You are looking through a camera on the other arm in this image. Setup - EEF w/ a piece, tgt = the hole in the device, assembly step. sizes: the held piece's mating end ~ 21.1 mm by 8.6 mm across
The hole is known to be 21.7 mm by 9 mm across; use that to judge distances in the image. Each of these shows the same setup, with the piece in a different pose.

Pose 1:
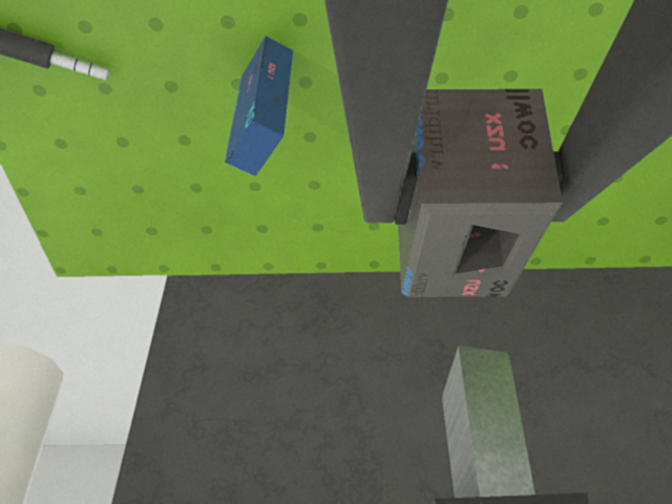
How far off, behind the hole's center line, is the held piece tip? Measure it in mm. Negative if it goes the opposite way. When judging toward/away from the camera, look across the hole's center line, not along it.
-4.7
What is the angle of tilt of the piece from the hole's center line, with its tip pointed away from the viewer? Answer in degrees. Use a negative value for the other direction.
6
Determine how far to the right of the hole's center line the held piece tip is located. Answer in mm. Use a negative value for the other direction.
-4.5
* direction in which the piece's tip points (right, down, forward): [-0.03, -0.84, 0.55]

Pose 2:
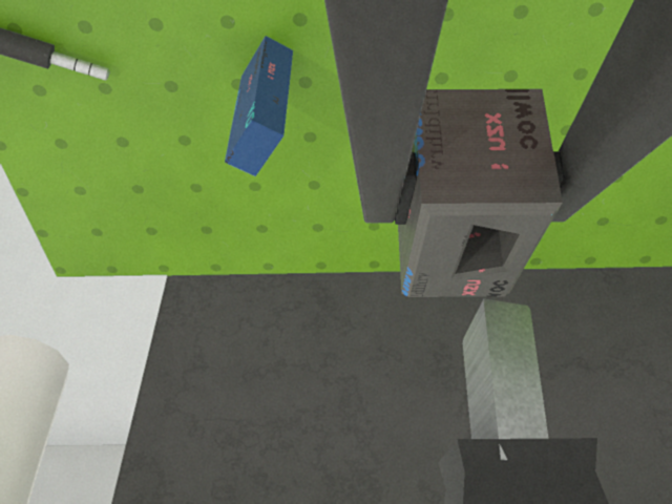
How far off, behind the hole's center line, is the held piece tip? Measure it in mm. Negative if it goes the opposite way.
0.0
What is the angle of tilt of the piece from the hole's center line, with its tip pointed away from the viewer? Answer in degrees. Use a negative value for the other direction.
0
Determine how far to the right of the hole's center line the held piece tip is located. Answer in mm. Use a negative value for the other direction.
0.0
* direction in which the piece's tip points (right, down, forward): [-0.01, -0.89, 0.45]

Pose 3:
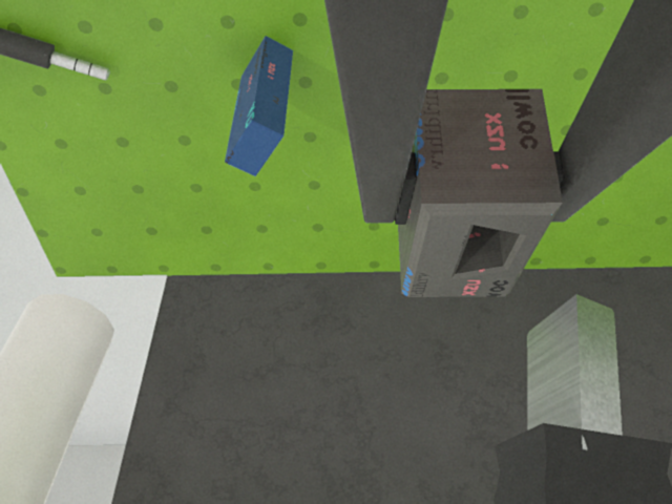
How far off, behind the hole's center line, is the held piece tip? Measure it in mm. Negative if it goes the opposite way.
7.2
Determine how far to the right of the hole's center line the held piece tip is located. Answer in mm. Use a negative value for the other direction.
13.3
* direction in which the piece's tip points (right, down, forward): [0.12, -0.89, 0.44]

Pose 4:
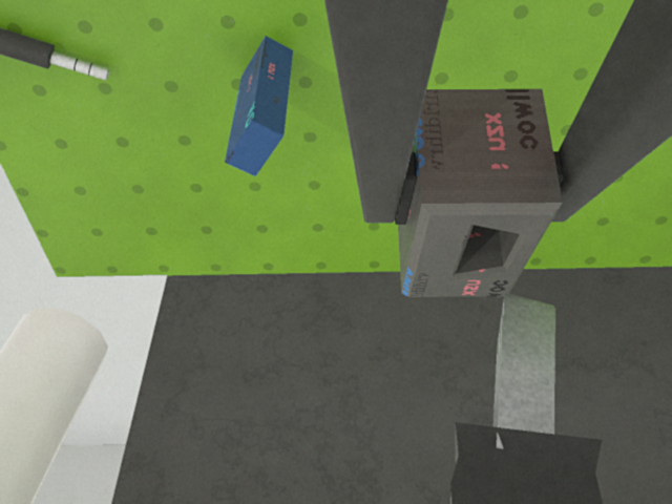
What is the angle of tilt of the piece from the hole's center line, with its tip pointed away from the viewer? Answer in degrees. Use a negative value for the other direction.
5
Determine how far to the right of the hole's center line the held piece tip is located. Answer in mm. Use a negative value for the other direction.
5.1
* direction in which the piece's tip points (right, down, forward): [0.16, -0.86, 0.48]

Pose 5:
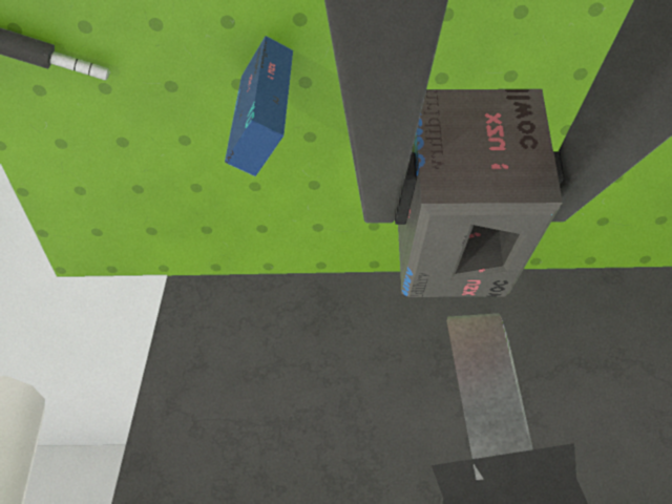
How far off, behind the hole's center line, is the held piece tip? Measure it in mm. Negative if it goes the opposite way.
-1.7
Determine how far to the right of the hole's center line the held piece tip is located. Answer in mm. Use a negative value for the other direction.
-3.0
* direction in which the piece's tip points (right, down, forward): [-0.10, -0.89, 0.45]

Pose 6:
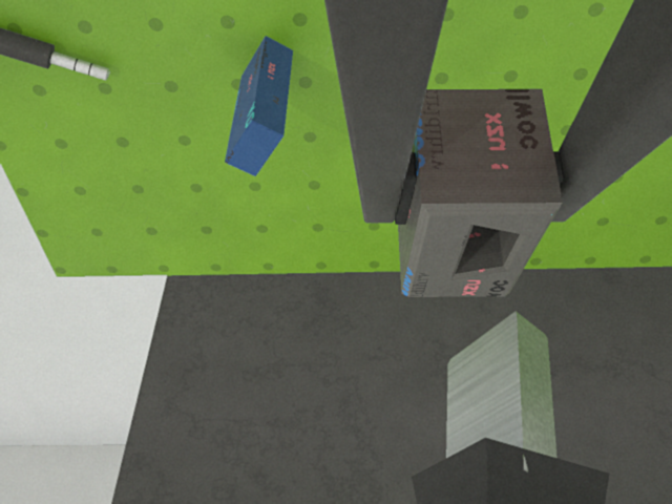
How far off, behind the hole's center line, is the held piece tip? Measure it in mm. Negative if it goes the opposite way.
-1.9
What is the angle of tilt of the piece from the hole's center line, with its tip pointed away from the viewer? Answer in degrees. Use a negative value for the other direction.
11
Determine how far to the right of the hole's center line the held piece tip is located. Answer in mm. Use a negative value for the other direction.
0.4
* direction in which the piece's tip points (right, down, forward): [0.11, -0.80, 0.59]

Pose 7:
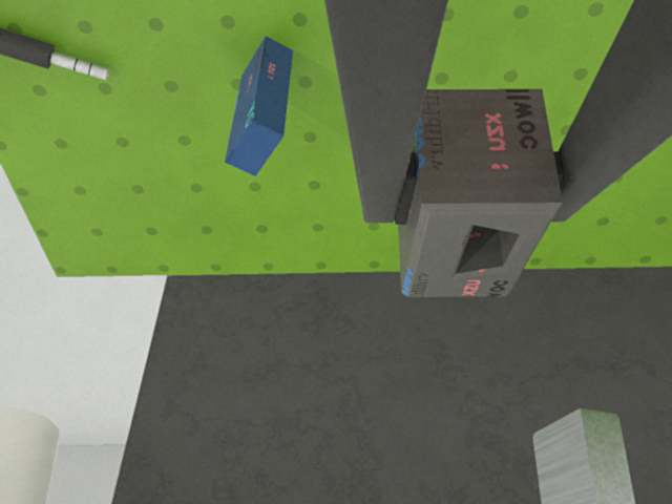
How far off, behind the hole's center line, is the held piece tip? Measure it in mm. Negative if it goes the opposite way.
14.1
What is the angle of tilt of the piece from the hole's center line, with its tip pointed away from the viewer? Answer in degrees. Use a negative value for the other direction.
0
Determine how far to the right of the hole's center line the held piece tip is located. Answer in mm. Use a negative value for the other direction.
11.6
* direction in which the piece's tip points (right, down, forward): [-0.01, -0.89, 0.45]

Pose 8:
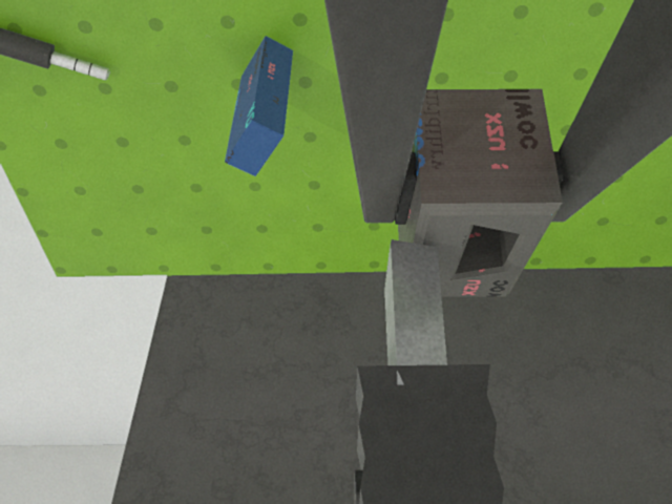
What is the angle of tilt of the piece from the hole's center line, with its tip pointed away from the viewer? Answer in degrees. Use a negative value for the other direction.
0
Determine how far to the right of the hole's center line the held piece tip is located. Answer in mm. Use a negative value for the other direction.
-14.6
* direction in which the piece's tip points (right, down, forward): [-0.01, -0.89, 0.45]
